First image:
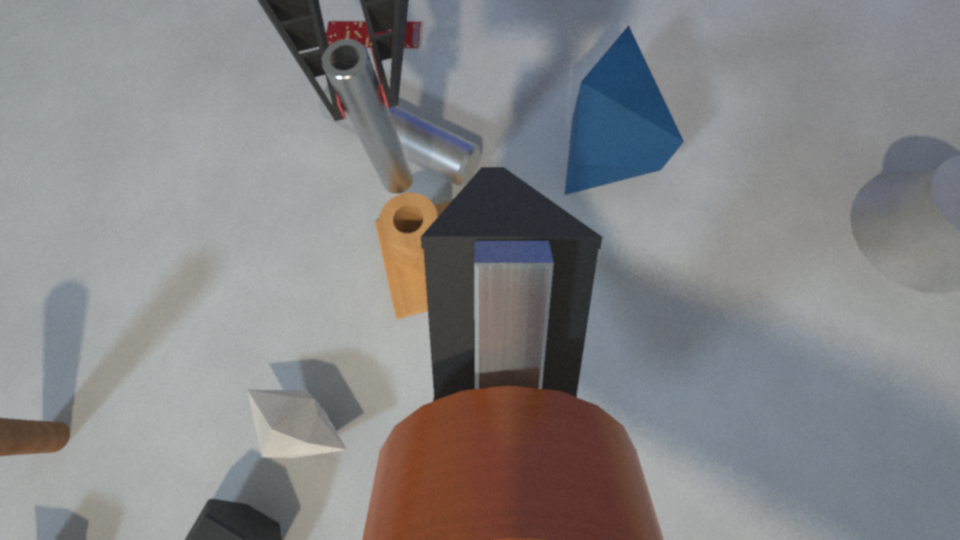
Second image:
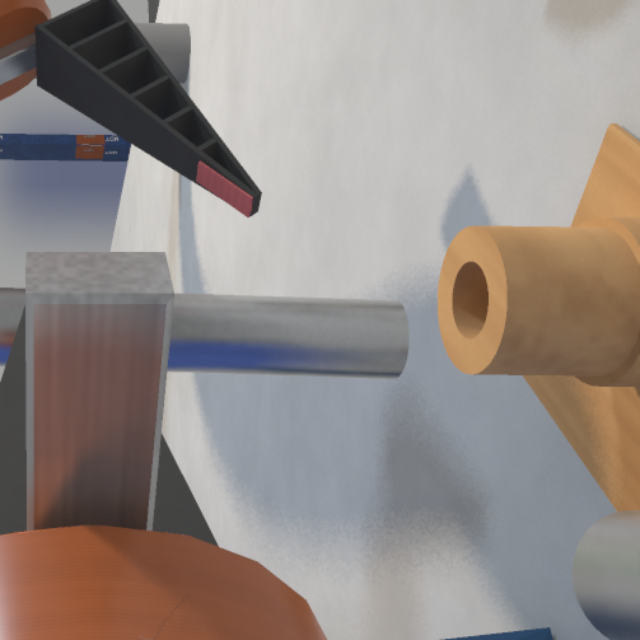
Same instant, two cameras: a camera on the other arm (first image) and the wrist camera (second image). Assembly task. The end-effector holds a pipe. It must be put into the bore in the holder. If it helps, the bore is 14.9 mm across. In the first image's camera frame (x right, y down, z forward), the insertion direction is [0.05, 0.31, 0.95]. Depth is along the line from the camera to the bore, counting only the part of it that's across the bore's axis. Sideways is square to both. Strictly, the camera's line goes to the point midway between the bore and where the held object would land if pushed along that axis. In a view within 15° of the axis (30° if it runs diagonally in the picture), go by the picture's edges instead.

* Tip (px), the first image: [397, 179]
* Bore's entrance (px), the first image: [408, 219]
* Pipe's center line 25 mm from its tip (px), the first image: [385, 151]
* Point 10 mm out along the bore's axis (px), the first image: [404, 210]
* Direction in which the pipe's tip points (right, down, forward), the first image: [0.04, 0.28, 0.96]
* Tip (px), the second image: [394, 339]
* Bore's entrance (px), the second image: [469, 300]
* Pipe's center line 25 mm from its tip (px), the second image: [256, 335]
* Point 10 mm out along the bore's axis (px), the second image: [417, 299]
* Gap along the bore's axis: 18.1 mm
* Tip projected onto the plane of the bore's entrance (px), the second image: [493, 340]
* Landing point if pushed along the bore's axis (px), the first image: [404, 197]
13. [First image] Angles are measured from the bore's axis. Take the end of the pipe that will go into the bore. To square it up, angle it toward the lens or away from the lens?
Toward the lens
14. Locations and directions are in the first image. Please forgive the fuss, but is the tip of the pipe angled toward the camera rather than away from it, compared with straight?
No
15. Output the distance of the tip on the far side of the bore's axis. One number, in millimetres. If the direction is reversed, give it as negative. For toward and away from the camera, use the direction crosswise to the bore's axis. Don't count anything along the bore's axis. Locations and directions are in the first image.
11.7
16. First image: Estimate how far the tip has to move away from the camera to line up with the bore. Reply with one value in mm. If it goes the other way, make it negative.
-11.7
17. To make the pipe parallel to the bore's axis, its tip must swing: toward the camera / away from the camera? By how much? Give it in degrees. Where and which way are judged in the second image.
1° away
